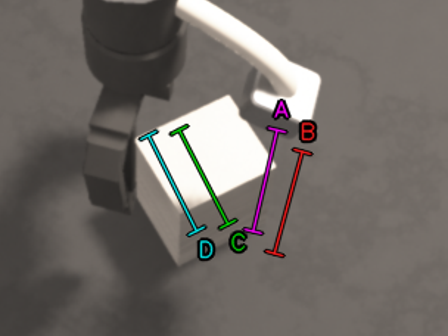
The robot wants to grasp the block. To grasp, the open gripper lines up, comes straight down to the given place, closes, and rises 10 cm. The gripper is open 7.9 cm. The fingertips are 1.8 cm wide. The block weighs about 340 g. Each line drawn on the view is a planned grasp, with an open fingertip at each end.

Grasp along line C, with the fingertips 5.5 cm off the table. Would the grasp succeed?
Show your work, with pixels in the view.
Open fingertips: (179, 130) and (227, 224)
Way in: clear.
The fingers overlap it by 3.0 cm from their tips.
Width at the pads: 6.2 cm
Once gripped, the pads press on it about 5° from head-on.
Weight: about 340 g
Center of mass: (202, 183), 0.1 cm horizontally from the middle of where it's gripped
The pads can hold that.
Answer: Yes
